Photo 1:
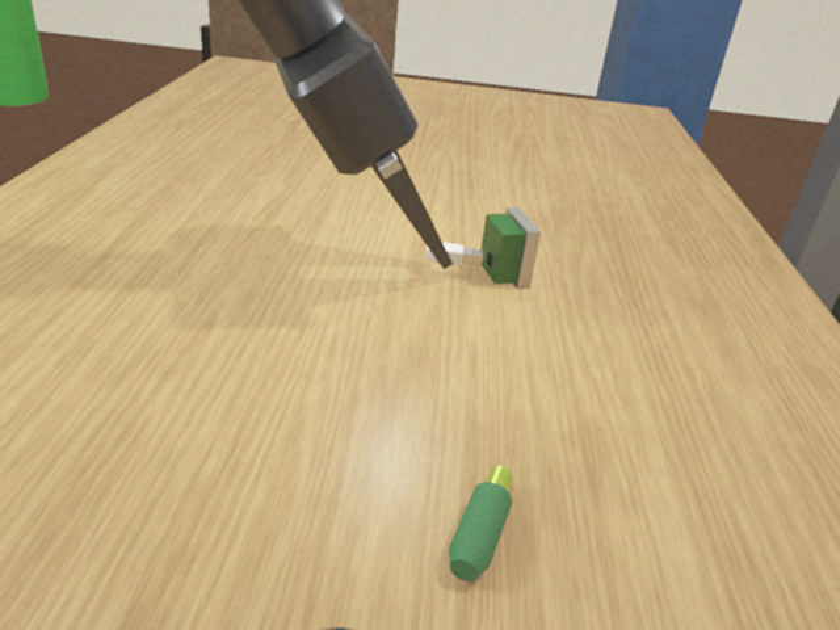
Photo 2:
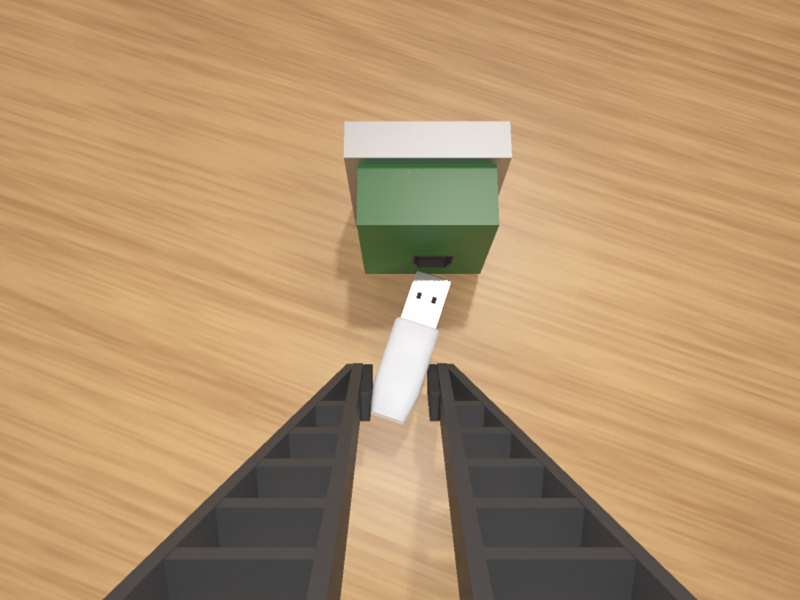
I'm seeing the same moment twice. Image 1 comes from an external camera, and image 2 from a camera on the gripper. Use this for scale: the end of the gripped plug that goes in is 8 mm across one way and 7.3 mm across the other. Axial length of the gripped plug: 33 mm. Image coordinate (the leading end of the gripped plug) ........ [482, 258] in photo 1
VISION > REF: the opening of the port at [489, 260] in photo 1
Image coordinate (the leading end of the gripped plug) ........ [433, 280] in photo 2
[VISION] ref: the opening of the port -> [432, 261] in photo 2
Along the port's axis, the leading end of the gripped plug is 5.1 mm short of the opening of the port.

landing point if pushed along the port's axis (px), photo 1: [490, 258]
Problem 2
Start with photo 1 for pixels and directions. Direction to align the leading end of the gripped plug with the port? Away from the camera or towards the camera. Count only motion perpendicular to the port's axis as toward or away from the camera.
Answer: away
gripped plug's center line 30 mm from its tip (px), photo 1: [432, 252]
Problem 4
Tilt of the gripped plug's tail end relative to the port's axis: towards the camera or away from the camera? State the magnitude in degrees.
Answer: away, 16°
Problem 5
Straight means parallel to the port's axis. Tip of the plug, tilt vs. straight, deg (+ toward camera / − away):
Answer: 16°
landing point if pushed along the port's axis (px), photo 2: [433, 259]
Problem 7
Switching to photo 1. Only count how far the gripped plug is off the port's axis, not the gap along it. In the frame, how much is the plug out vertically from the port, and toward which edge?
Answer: 1.3 mm, toward the top edge
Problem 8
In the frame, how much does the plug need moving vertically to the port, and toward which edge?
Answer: 1.3 mm, toward the bottom edge
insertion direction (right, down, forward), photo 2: [0.00, -0.96, 0.27]
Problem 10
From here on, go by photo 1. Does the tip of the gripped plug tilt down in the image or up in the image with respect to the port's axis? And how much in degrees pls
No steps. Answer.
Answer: down, 10°
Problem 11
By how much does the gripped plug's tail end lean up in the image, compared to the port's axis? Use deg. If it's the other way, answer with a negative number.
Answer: 10
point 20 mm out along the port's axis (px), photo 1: [458, 261]
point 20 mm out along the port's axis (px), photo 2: [433, 344]
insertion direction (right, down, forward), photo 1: [0.96, -0.06, 0.27]
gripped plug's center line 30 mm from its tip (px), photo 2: [392, 402]
